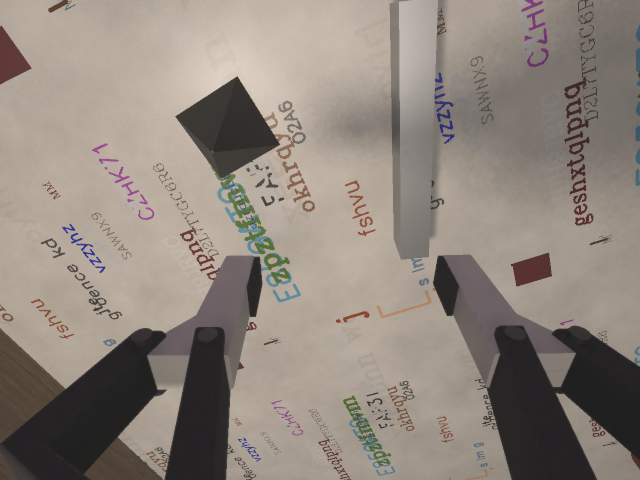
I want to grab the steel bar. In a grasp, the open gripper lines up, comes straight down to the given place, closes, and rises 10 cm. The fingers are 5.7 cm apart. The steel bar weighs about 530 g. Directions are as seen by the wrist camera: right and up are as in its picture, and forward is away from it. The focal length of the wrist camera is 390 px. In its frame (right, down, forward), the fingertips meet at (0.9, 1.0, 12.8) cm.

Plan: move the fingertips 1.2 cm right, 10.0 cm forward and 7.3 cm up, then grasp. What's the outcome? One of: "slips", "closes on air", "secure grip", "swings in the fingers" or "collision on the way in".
collision on the way in

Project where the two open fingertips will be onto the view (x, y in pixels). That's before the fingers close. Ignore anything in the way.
(308, 131) and (405, 131)

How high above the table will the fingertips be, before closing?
0.7 cm
